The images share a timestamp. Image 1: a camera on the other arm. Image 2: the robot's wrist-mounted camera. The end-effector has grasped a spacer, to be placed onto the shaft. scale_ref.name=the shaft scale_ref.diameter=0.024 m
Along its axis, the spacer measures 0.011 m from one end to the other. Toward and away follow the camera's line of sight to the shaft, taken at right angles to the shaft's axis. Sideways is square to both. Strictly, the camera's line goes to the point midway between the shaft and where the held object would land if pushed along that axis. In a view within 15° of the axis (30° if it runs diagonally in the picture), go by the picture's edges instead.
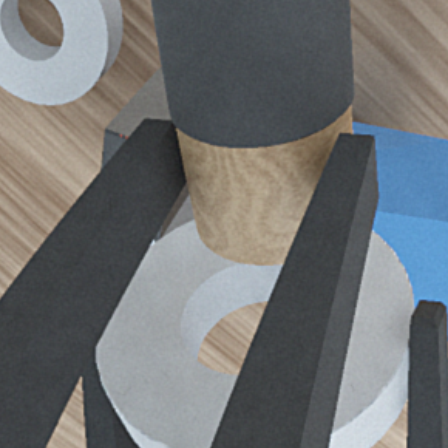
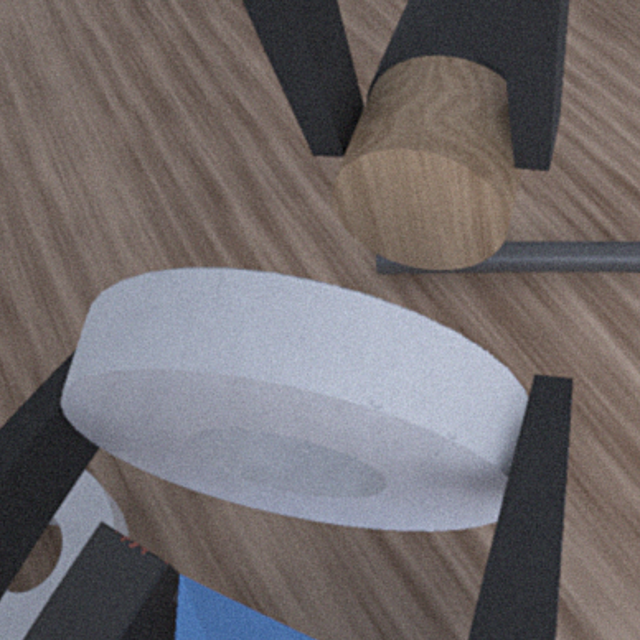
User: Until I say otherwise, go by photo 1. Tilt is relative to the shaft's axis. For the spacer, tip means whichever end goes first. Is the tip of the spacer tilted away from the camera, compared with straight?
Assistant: No
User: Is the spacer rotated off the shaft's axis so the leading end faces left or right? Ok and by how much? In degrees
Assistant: left, 4°
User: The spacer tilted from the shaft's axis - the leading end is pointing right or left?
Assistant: left
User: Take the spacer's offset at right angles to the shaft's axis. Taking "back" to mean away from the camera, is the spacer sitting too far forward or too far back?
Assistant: too far back
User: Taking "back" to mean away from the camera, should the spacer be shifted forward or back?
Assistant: forward
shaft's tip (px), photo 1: [276, 212]
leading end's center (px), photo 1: [250, 315]
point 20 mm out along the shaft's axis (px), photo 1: [292, 313]
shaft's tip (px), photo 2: [418, 213]
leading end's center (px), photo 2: [305, 381]
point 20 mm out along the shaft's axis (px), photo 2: [381, 337]
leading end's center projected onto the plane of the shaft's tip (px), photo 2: [357, 226]
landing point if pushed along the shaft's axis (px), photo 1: [227, 193]
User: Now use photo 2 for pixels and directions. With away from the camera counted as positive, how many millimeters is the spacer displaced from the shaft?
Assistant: 6.6 mm
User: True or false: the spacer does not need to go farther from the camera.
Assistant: True
